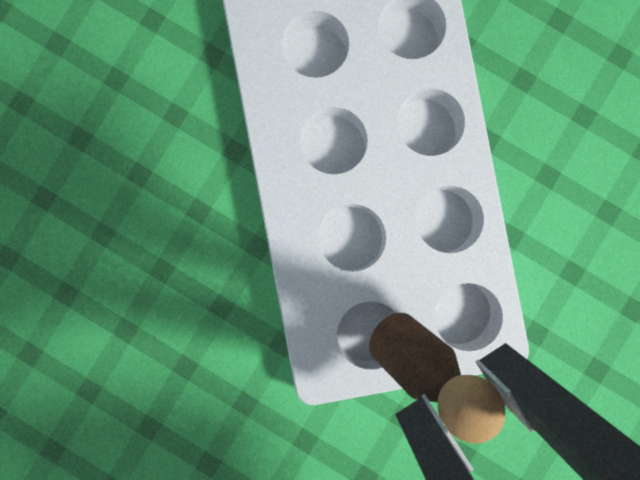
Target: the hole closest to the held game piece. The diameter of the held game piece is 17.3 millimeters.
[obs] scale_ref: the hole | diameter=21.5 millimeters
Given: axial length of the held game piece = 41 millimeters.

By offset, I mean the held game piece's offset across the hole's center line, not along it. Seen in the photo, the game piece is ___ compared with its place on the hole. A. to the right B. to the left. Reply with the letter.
A

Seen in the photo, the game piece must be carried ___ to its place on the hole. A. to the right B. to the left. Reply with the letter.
B

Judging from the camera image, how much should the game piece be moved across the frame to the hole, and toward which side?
6 mm toward the left

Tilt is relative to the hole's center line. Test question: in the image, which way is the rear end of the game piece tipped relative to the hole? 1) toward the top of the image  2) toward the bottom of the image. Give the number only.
2

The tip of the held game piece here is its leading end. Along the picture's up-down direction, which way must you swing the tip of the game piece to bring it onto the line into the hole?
Downward

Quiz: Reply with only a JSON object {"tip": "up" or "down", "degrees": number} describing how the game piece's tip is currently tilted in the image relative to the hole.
{"tip": "up", "degrees": 20}

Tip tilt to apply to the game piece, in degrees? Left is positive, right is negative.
-26°
